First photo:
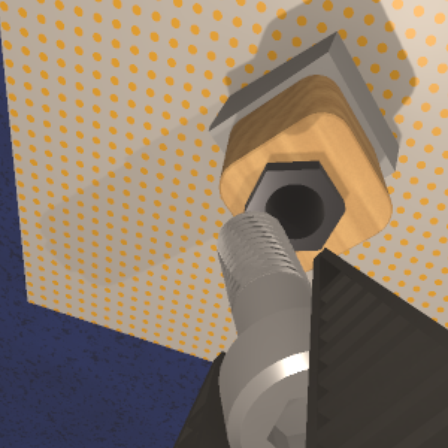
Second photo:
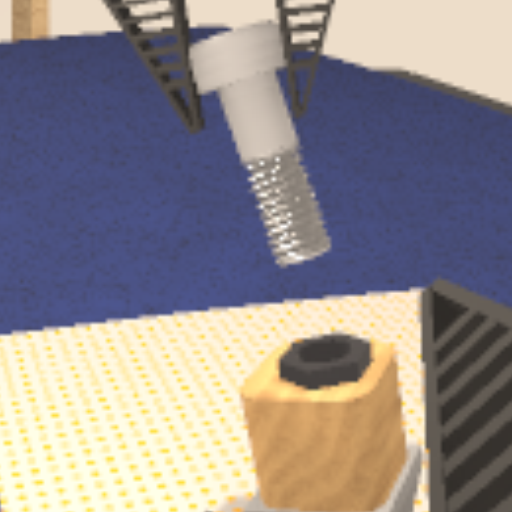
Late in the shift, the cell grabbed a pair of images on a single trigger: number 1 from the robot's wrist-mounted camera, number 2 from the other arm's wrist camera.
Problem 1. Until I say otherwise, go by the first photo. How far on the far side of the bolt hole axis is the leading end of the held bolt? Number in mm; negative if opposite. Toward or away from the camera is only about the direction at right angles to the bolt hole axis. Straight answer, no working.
-11
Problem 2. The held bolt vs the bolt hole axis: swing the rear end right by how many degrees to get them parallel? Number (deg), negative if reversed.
-11.1
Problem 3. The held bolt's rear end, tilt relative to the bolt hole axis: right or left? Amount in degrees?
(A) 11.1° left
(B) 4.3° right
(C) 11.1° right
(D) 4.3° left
C
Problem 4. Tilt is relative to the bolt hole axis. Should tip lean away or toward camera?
toward
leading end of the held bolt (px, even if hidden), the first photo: [251, 243]
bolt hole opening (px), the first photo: [294, 212]
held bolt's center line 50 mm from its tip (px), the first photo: [286, 342]
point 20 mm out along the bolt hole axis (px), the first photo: [295, 240]
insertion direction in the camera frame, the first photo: [0.00, -0.59, 0.80]
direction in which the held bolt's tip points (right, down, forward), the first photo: [-0.19, -0.53, 0.83]
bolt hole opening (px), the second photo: [324, 351]
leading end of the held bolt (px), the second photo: [304, 255]
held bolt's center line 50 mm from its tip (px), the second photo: [256, 112]
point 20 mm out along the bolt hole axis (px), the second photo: [316, 300]
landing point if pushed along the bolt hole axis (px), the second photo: [322, 370]
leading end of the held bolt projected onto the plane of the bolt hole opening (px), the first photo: [257, 181]
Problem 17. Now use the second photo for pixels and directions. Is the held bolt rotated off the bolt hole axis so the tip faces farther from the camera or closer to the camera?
closer
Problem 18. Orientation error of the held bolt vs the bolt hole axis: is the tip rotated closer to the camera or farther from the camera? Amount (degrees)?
closer, 7.2°
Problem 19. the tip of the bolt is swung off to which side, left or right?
right
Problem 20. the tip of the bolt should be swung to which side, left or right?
left
